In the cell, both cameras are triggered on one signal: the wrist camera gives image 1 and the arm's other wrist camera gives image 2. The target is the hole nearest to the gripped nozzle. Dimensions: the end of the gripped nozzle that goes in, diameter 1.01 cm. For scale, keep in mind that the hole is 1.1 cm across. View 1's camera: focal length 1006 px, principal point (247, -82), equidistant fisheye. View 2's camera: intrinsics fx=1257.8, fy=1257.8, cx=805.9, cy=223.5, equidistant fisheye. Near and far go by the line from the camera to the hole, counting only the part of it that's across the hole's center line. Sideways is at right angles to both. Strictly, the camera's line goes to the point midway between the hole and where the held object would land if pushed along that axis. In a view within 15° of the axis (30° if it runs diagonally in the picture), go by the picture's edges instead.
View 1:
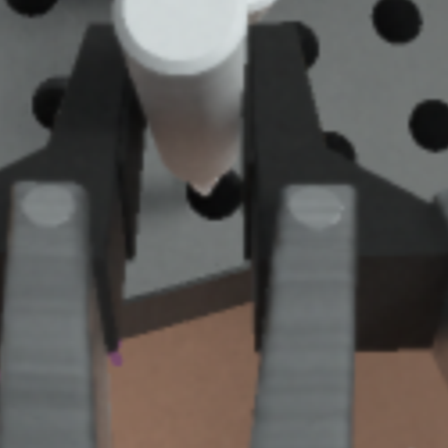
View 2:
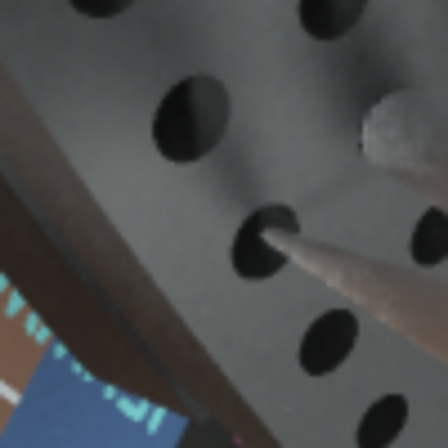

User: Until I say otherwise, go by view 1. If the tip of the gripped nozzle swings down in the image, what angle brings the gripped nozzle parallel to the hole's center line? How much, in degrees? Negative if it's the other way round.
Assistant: -1
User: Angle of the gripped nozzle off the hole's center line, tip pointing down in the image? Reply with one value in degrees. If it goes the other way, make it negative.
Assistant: +1
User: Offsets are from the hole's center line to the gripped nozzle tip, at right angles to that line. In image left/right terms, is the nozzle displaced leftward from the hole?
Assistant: Yes
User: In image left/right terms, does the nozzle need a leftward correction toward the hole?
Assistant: No
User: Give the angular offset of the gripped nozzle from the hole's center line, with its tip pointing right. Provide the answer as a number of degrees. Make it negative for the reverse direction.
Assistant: +11
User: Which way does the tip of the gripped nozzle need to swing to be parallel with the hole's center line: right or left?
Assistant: Left
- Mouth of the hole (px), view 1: (214, 191)
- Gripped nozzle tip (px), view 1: (204, 190)
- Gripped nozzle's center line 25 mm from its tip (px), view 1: (201, 167)
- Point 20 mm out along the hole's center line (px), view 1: (235, 177)
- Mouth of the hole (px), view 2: (265, 242)
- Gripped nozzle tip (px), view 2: (269, 233)
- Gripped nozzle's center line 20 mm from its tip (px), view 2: (364, 279)
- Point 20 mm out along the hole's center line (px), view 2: (362, 315)
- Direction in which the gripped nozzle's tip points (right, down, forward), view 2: [-0.83, -0.26, 0.49]
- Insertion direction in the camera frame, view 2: [-0.81, -0.42, 0.40]
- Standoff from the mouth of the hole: 1.4 mm
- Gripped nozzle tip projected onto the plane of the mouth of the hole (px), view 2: (263, 229)
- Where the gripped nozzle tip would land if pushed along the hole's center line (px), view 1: (203, 191)
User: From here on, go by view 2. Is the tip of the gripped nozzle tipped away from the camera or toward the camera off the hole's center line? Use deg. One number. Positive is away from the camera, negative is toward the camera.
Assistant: +8
